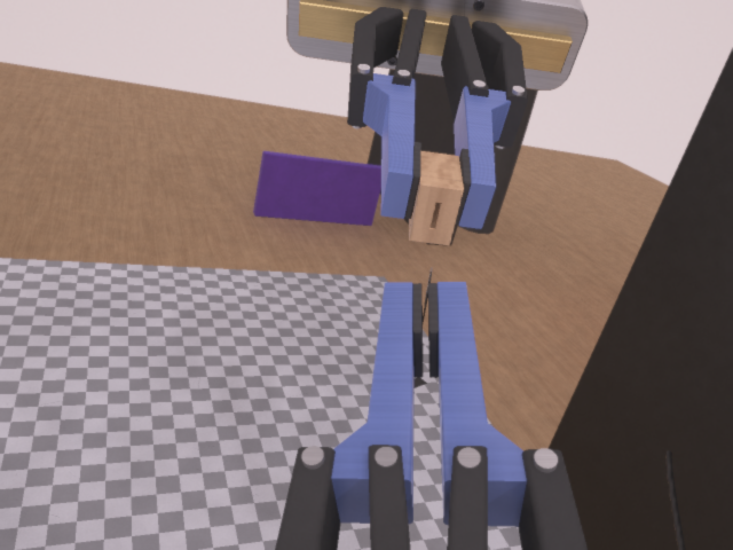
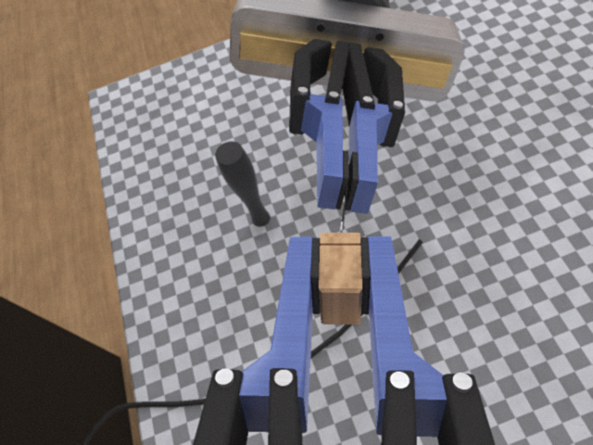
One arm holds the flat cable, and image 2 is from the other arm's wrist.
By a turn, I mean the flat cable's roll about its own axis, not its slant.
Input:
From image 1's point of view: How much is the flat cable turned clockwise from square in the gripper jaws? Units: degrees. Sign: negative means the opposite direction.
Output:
11

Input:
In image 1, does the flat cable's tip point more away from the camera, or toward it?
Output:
Away

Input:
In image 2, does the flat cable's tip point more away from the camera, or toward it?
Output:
Toward

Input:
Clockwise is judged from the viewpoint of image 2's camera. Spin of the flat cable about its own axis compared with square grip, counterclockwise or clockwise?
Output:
Counterclockwise

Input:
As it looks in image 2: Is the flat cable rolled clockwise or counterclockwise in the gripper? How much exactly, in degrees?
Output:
Counterclockwise, 11 degrees
